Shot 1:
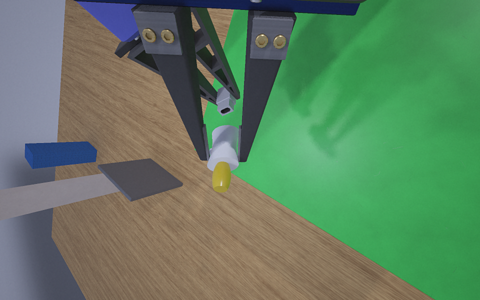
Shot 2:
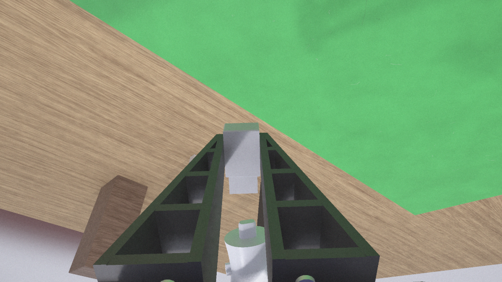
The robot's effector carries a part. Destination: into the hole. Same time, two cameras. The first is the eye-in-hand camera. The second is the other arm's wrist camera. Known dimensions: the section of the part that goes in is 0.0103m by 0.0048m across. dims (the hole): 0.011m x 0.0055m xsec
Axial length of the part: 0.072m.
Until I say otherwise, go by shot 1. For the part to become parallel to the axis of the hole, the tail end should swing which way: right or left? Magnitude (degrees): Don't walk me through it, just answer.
0.9° right

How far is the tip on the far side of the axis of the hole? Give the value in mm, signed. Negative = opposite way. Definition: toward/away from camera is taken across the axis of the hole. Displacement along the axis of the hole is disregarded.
1.0

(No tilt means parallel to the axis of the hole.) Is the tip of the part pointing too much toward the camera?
No

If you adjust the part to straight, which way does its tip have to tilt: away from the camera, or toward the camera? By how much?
Toward the camera, 4.1 degrees

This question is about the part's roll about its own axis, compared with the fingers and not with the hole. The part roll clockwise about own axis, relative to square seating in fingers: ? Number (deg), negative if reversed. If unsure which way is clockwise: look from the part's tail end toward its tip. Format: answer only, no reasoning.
-22.3

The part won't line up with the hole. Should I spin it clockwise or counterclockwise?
Spin it 11.0° counterclockwise.

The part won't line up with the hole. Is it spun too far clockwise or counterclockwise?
It's spun 11.0° too far clockwise.
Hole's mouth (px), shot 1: (225, 110)
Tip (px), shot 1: (226, 126)
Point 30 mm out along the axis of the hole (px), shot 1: (223, 131)
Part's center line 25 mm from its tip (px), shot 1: (224, 145)
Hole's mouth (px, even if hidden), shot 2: (243, 189)
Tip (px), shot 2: (246, 221)
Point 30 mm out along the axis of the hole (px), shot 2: (245, 234)
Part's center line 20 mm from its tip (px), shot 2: (249, 251)
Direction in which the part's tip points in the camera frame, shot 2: [-0.06, -0.96, -0.28]
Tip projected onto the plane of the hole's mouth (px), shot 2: (245, 187)
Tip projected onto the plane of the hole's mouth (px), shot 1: (227, 111)

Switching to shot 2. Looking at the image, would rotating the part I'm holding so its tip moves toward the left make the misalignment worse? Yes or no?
Yes

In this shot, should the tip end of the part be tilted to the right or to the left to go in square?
It should be tilted to the right.
